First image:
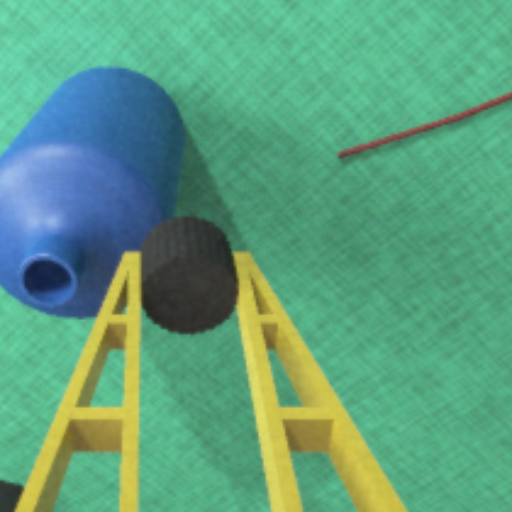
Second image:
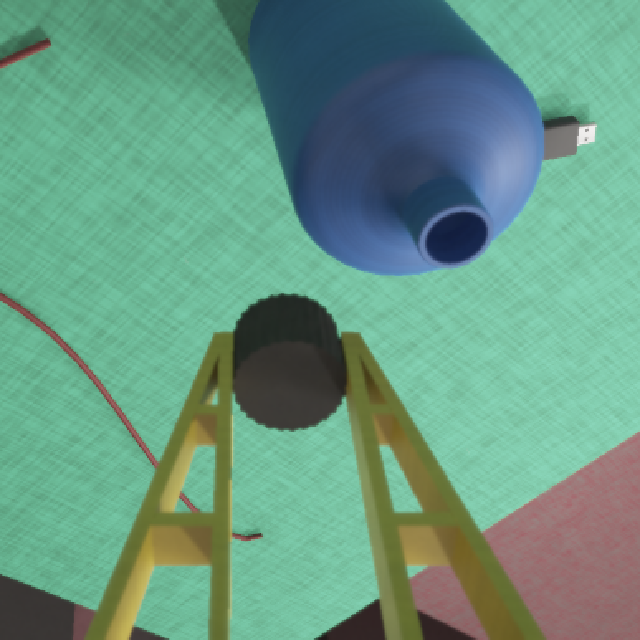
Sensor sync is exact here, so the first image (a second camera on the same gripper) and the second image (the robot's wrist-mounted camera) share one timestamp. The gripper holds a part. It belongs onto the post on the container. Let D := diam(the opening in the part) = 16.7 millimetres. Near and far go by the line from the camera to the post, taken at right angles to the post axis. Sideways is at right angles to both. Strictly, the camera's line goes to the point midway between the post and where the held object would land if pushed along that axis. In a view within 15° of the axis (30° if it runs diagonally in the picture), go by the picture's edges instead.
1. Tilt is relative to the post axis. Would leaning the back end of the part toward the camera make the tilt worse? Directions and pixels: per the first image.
No
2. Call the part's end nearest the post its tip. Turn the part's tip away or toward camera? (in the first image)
away
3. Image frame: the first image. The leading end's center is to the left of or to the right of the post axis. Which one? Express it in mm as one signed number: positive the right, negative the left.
30.9
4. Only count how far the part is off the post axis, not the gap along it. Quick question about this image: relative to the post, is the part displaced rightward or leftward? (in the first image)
It's displaced rightward.
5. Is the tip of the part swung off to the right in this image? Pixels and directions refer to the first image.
No.
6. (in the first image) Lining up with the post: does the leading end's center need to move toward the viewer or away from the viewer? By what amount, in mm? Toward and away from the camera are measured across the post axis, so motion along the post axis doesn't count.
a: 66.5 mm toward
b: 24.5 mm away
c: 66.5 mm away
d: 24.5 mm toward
b
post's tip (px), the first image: (47, 281)
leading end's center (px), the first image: (185, 253)
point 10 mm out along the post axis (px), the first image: (37, 302)
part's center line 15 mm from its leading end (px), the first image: (189, 294)
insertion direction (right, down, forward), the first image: [0.11, -0.38, 0.92]
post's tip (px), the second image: (456, 238)
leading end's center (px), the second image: (285, 337)
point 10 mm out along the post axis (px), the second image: (473, 267)
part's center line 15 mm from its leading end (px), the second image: (289, 384)
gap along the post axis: 9.0 mm
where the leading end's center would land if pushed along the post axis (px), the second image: (278, 308)
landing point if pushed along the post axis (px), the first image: (187, 235)
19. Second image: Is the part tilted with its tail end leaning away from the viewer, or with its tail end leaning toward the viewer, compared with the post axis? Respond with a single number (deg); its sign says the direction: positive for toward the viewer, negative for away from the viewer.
8
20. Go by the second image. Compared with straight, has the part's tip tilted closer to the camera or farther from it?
Farther from the camera.
